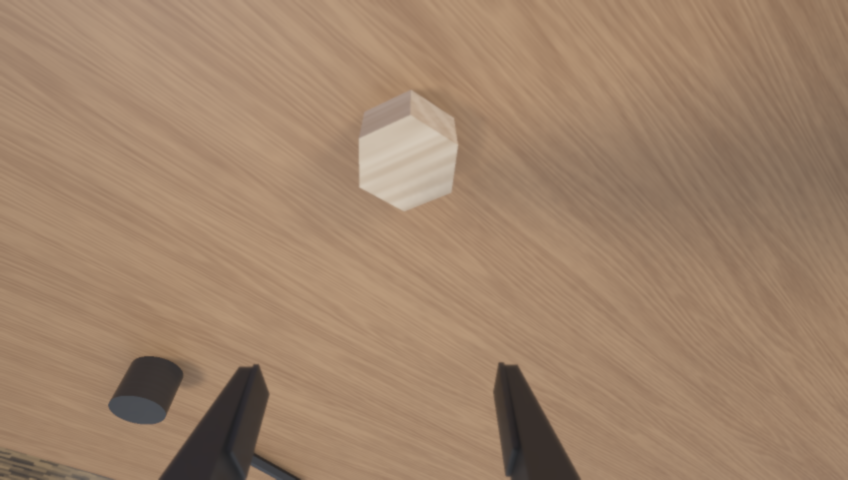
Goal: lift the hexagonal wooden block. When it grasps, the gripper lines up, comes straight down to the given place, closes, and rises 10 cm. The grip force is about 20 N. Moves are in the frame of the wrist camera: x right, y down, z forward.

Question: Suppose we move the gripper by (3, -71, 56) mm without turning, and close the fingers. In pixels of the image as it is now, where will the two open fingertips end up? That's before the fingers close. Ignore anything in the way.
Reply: (320, 159) and (480, 159)

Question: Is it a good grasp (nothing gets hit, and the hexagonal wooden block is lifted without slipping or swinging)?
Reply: Yes.

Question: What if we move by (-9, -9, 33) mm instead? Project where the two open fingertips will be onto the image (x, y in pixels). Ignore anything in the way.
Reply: (271, 324) and (455, 322)

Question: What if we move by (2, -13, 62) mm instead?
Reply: (322, 301) and (477, 300)
